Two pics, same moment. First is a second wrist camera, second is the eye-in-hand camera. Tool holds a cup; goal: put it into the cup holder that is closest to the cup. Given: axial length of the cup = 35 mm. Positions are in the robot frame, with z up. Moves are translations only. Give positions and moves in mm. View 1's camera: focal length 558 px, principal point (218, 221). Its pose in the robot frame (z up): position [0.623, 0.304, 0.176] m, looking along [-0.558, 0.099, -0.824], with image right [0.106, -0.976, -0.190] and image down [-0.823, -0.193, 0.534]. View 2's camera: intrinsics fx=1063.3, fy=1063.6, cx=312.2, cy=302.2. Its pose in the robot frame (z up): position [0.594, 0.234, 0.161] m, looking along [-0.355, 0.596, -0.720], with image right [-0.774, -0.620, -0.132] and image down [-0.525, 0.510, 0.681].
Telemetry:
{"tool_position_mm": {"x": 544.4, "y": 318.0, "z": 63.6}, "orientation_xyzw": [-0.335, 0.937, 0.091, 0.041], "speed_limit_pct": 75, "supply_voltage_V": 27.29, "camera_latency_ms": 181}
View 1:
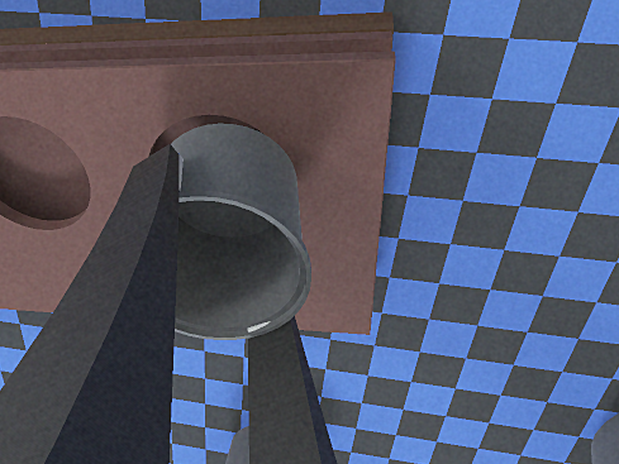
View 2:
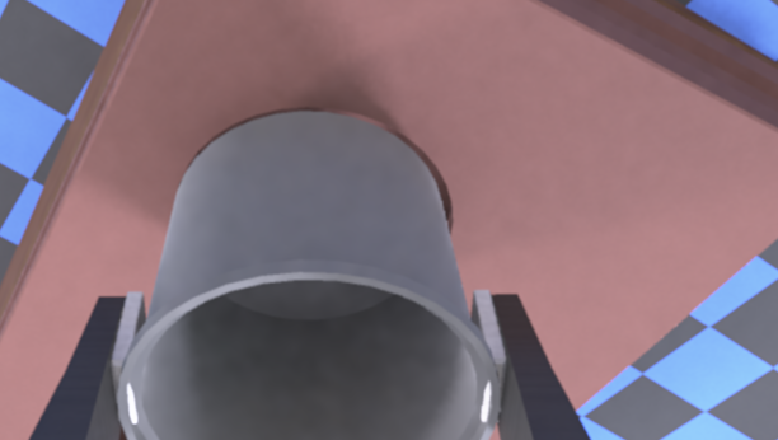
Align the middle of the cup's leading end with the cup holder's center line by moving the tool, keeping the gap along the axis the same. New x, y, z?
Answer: {"x": 541.0, "y": 321.6, "z": 63.4}
